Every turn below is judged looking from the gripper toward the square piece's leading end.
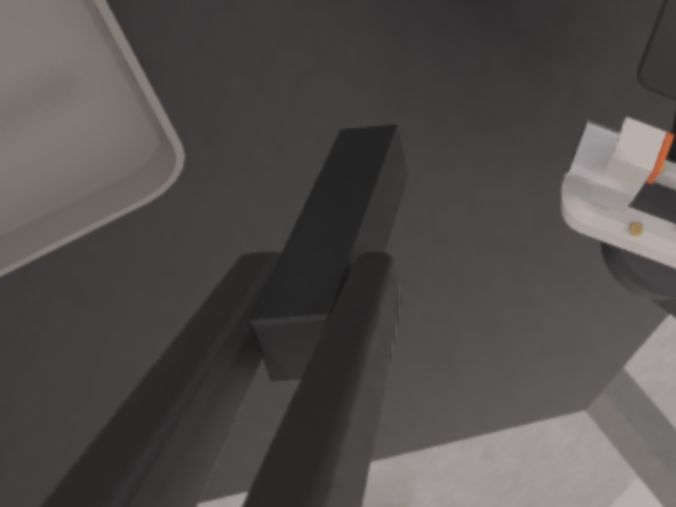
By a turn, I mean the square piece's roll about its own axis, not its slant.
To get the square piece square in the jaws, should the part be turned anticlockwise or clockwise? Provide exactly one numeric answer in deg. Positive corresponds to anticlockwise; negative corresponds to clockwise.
-4
